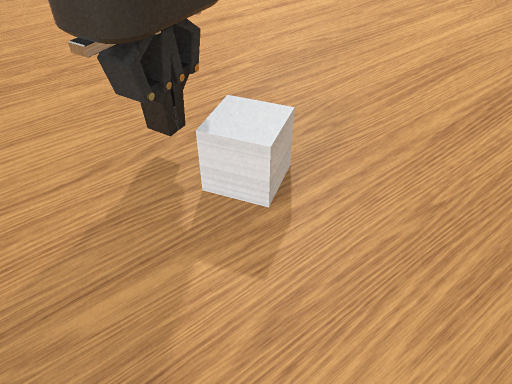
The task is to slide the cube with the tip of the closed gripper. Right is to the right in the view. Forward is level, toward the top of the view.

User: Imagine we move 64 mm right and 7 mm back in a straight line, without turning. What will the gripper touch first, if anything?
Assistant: The cube
